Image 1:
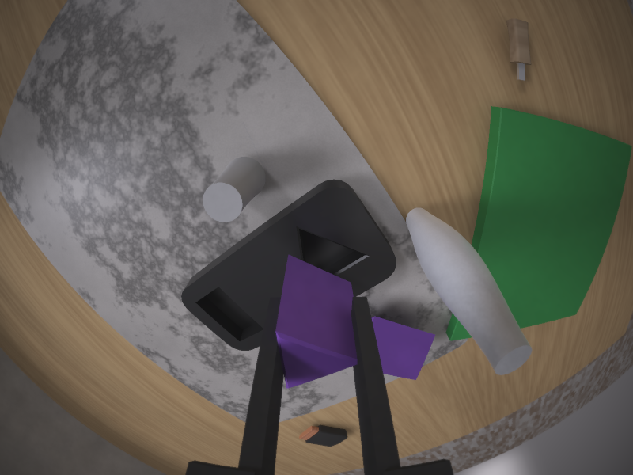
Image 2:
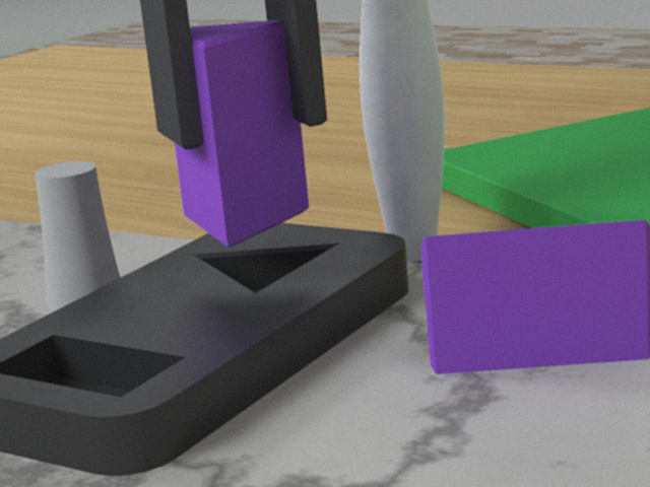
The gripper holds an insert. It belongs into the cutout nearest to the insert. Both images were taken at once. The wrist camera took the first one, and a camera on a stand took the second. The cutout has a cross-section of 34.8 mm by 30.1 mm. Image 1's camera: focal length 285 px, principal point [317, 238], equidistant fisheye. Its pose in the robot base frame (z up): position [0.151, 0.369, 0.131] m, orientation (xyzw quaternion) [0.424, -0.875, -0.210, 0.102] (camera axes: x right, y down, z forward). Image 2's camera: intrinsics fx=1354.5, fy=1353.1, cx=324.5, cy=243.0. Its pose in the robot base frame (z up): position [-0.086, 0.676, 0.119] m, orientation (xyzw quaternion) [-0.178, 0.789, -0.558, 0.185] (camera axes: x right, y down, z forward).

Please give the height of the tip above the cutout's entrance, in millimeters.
12
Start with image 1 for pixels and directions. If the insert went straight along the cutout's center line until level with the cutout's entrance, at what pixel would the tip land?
[311, 268]
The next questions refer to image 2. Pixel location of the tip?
[240, 226]
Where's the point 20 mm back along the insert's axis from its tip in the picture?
[231, 146]
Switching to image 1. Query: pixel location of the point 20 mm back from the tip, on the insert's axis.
[310, 311]
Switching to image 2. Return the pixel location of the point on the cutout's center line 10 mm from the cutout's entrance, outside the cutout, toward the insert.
[258, 224]
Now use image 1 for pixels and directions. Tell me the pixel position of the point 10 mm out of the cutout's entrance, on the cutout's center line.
[324, 271]
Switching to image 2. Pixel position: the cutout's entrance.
[262, 262]
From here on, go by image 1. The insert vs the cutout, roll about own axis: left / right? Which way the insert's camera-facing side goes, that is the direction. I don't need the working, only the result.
Right
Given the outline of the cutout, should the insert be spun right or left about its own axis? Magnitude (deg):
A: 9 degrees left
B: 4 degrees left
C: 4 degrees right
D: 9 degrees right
B
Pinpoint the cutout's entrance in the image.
[324, 259]
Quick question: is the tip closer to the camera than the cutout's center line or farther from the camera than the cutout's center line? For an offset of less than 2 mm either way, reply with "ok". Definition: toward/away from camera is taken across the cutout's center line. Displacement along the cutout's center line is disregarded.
Farther
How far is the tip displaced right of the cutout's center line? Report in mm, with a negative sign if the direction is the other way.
-6
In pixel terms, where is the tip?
[311, 282]
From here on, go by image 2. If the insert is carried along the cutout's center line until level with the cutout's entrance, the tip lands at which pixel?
[246, 272]
